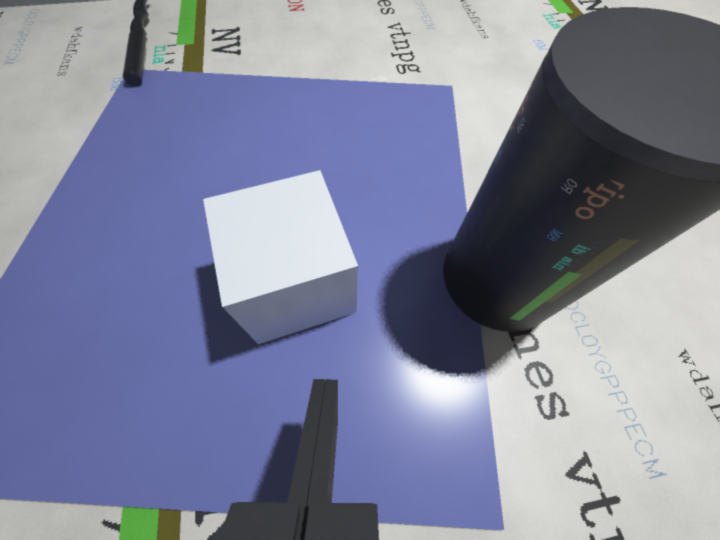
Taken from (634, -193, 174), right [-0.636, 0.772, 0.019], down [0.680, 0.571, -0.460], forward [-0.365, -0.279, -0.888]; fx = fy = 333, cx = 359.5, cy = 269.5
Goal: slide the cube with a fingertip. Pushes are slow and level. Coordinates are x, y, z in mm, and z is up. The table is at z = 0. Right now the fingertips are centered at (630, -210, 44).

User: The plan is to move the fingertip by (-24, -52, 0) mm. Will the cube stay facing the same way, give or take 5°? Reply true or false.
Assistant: false
